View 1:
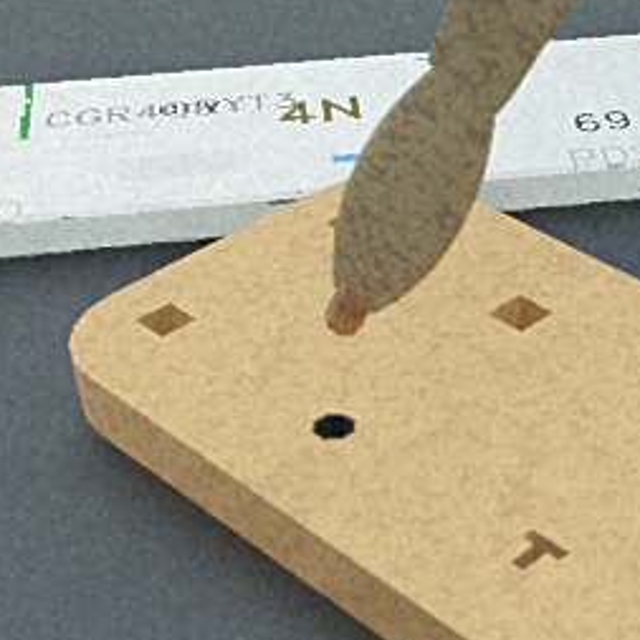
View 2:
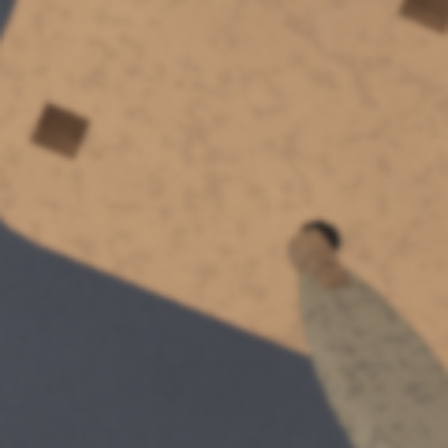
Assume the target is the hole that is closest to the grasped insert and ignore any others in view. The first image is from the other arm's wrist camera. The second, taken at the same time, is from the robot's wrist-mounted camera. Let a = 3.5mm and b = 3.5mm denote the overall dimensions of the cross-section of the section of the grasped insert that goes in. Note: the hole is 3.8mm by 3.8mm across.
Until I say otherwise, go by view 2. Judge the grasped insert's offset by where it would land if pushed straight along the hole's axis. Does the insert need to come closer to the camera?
No.

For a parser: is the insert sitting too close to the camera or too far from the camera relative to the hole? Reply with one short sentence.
It is too close to the camera.

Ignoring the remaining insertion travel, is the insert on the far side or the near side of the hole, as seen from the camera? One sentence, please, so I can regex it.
It is on the near side.

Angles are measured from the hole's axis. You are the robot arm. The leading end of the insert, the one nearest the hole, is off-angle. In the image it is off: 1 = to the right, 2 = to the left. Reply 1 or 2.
2

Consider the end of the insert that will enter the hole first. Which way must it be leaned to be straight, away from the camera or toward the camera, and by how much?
Away from the camera, 8°

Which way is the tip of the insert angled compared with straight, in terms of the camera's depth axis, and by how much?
Toward the camera, 8°

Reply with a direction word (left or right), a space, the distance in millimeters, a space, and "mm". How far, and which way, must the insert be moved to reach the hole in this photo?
right 1.1 mm
